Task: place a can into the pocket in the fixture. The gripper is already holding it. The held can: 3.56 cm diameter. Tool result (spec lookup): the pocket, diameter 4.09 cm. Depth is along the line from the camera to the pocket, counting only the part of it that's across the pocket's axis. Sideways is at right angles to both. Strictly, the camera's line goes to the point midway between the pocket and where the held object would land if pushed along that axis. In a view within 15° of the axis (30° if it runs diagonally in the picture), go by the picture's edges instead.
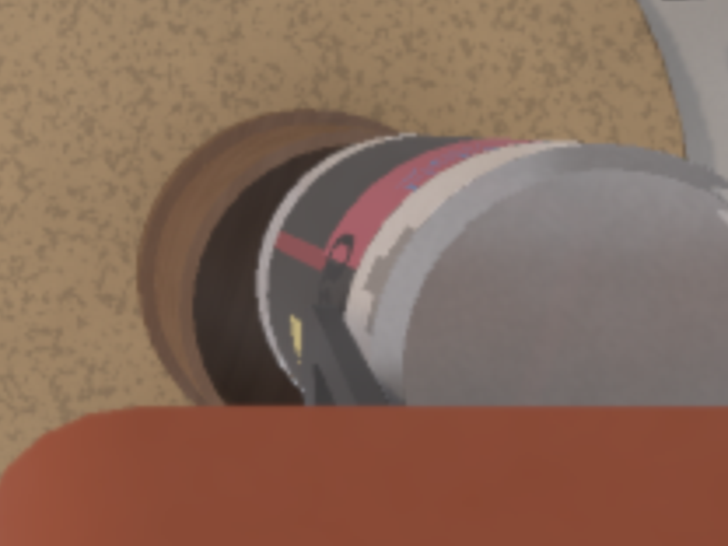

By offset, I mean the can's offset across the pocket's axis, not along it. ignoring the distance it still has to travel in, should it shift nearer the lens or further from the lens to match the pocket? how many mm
nearer the lens, 1.4 mm
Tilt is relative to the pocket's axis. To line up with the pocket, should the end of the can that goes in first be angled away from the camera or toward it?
toward
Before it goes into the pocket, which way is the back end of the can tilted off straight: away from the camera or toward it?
The back end is tilted 3° toward the camera.
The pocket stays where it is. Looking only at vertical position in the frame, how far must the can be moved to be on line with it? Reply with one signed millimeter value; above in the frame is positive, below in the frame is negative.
-5.3 mm
